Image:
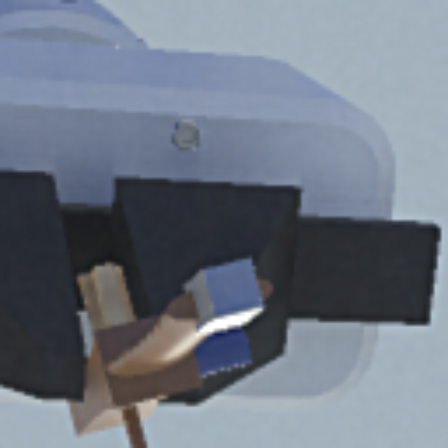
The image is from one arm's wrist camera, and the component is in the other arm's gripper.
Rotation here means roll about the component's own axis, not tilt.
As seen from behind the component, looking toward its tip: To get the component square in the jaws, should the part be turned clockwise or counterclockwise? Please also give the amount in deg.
counterclockwise, 16°
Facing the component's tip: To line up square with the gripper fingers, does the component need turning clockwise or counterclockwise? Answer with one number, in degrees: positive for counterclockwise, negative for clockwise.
-16
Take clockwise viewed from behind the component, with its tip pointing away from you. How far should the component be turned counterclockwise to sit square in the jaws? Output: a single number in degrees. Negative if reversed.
16
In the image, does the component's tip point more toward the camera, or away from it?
toward
